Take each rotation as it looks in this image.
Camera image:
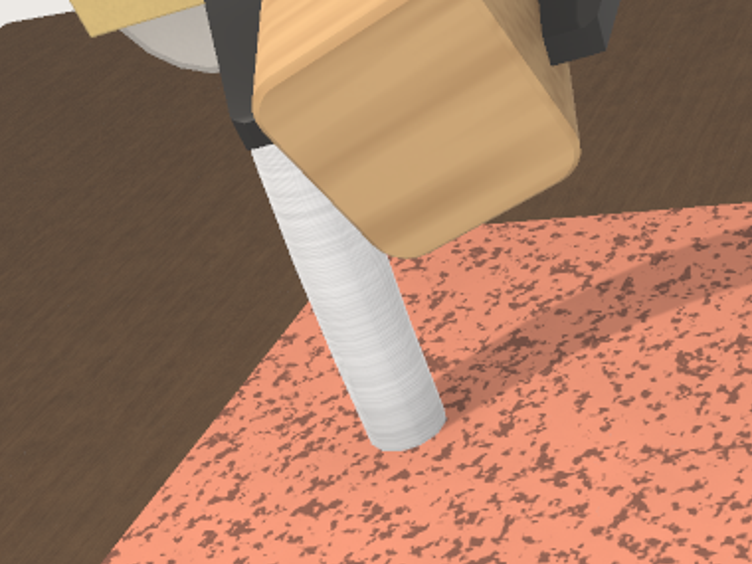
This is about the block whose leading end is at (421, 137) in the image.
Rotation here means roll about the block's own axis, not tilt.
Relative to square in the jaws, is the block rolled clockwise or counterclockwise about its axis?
Counterclockwise

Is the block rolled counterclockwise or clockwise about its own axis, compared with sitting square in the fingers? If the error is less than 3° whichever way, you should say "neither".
Counterclockwise
